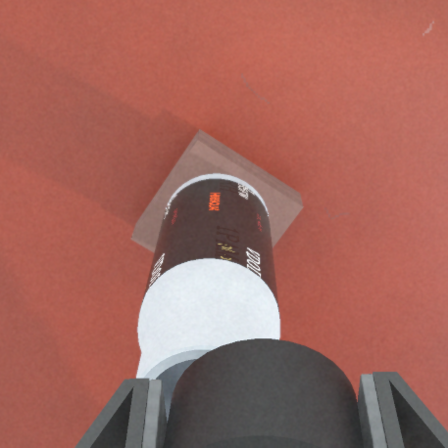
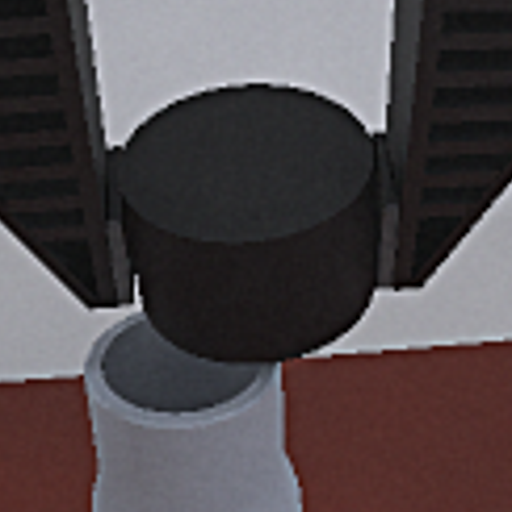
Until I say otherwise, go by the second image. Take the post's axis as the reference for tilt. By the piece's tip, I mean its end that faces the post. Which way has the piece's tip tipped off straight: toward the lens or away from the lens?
Away from the lens, by 7.2°.
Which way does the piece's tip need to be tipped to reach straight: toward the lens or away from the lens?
Toward the lens, by 7.2°.
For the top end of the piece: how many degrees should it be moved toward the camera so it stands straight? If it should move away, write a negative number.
-7.2°
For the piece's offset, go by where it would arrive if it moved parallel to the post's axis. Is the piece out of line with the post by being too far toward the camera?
No
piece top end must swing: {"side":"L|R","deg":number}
{"side":"R","deg":2.7}
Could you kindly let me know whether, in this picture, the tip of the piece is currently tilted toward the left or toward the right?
The tip is tilted toward the right.
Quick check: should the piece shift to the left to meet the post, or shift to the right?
It should shift to the left.
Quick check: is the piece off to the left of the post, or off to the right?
It's off to the right.
